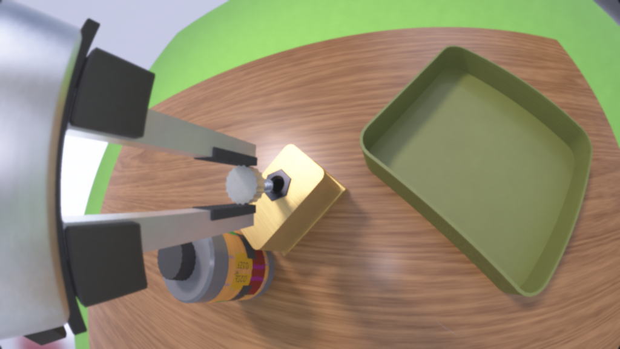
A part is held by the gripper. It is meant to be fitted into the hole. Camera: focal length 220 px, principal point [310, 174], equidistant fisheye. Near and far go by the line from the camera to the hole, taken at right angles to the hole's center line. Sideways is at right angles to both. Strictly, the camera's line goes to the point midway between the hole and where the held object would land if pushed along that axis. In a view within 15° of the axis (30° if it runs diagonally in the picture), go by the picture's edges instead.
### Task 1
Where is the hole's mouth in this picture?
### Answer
[276, 184]
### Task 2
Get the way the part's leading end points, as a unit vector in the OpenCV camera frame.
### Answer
[0.30, 0.06, 0.95]
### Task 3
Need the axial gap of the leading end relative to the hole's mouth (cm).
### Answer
0.65 cm
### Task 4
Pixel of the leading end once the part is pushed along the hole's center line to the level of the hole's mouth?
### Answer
[272, 188]
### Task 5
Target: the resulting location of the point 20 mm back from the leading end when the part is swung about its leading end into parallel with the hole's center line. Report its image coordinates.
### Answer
[251, 176]
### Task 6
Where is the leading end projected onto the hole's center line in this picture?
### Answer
[271, 182]
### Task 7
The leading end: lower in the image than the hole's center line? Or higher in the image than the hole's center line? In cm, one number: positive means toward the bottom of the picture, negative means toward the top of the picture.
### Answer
0.37
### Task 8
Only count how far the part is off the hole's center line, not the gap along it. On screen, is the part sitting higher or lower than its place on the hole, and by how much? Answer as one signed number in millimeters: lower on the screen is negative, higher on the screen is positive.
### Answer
-3.7 mm
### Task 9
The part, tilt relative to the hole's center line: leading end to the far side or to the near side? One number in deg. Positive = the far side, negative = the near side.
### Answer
14
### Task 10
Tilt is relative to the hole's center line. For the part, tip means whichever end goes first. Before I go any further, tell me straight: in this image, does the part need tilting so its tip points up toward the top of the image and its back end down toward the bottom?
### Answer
No
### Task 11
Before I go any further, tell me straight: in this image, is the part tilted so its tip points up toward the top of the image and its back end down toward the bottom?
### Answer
Yes
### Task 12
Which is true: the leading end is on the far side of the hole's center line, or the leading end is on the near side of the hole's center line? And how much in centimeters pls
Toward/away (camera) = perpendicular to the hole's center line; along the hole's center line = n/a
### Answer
far side, 0.15 cm
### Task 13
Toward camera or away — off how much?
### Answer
1.5 mm away from the camera.
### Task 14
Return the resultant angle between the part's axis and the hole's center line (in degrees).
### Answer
18°
